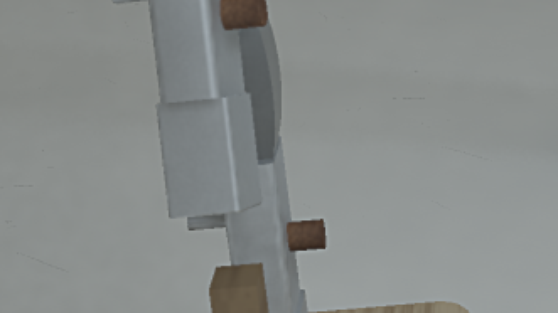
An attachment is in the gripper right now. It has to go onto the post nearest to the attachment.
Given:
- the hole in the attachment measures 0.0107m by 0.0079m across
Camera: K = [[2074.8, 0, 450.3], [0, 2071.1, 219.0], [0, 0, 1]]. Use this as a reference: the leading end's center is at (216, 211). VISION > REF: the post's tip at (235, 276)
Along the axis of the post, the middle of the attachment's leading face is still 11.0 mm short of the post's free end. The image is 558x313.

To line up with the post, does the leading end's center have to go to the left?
No
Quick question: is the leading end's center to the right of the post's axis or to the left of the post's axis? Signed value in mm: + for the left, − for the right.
1.6
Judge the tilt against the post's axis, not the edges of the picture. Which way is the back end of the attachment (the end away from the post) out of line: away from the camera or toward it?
Away from the camera
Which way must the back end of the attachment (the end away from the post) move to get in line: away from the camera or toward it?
Toward it
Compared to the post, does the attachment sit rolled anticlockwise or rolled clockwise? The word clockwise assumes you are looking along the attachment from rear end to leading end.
Clockwise
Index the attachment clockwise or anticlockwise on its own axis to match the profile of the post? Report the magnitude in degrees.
8° anticlockwise
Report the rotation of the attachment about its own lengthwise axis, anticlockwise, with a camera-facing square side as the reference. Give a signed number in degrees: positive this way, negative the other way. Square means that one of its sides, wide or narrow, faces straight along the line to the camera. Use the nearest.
-16
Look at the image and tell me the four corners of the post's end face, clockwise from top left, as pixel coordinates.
(215, 266), (262, 262), (256, 285), (208, 290)
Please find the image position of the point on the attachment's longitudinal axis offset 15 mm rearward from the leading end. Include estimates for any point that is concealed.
(205, 116)
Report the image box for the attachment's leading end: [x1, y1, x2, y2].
[167, 203, 263, 219]
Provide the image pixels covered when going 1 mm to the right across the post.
6.3
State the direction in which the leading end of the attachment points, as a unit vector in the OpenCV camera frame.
[0.10, 0.99, 0.09]
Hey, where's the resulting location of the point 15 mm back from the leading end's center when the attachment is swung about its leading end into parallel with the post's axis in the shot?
(203, 120)
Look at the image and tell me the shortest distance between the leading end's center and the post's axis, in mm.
1.8
